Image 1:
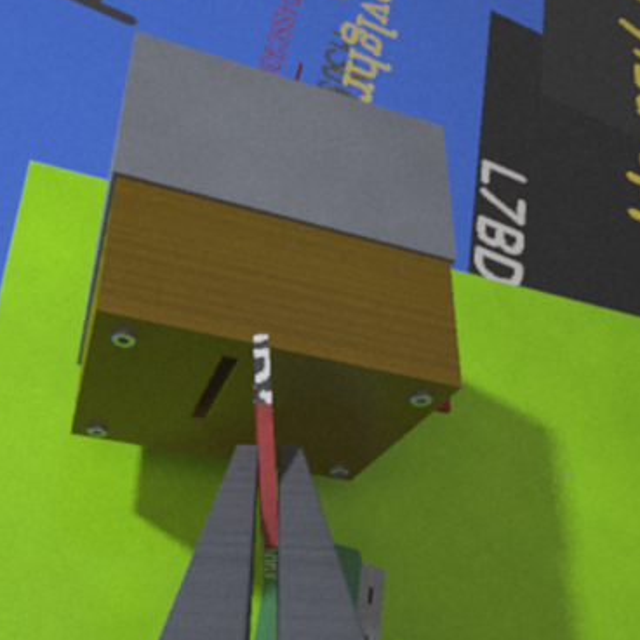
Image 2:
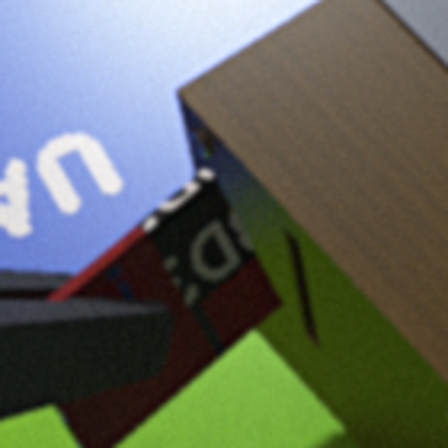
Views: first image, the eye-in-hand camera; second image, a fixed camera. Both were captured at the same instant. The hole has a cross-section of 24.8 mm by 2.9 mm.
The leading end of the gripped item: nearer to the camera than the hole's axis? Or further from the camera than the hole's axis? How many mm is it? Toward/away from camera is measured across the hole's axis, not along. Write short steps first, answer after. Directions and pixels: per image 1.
Image 1: leading end at (260, 370), hole at (213, 391)
Image 2: leading end at (245, 237), hole at (301, 288)
Let g be the gap along the axis, d the offset away from image 1's camera, and s the offset to the right in image 1
s ≈ 8.1 mm
In image 1 it looks -3.9 mm out along the axis: 0.87 g + 0.5 d - 0.02 s = -3.9
In image 2 it looks -9.4 mm across the axis (down is positive): 0.72 d + 0.69 s = -9.4
Solving: g = 7.7 mm, d = -20.8 mm
So: nearer, 20.8 mm
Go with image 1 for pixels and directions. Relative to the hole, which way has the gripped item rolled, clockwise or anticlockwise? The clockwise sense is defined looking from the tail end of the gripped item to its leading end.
anticlockwise
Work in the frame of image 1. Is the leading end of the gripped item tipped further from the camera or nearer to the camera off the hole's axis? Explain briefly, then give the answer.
If it were straight, the gripped item would be seen about 58° from end-on
It's seen about 64° from end-on
Its tail end leans 64 - 58 = 6° further from the camera, so its leading end points nearer to the camera
So: nearer
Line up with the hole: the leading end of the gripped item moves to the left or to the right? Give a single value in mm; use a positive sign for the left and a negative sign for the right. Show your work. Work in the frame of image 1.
Leading end at (260, 370), hole at (213, 391)
Gap along the axis ≈ 7.6 mm
Pushed straight in, it lands at (261, 332)
Its miss has a component of 44.9 px to the right
Scale that way ≈ 5.53 px/mm
Offset = 44.9 / 5.53 = 8.1 mm
So: 8.1
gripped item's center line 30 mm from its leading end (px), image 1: (269, 551)
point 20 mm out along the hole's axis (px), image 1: (206, 486)
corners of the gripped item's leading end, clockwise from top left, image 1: (253, 334), (267, 334), (266, 400), (254, 401)
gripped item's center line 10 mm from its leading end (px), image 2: (185, 287)
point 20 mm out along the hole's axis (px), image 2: (176, 371)
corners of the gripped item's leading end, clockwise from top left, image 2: (204, 168), (214, 174), (284, 303), (275, 297)
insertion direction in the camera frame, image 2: [0.76, -0.53, 0.38]
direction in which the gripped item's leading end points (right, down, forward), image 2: [0.69, -0.62, 0.37]
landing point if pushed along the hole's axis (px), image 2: (294, 205)
